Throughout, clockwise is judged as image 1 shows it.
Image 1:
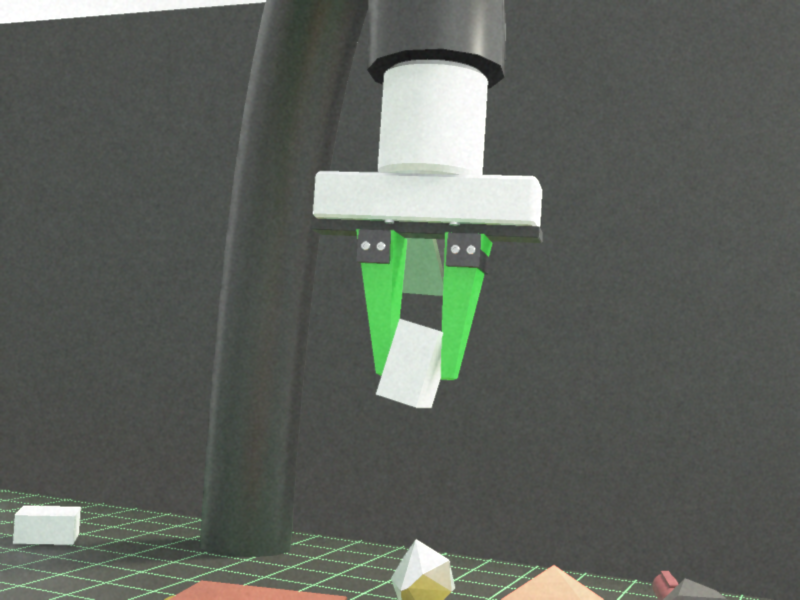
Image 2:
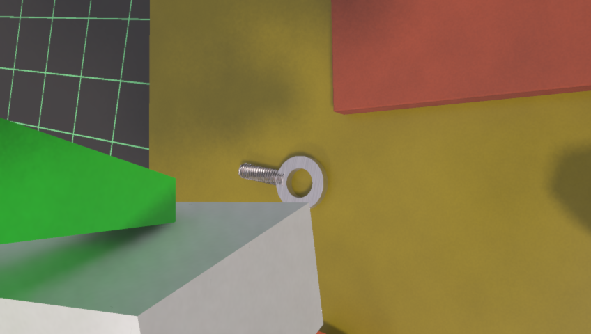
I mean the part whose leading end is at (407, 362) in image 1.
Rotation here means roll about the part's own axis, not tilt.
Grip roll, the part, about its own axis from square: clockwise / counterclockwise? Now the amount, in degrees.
Clockwise, 14 degrees
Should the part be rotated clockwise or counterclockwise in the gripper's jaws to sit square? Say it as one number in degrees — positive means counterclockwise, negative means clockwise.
14
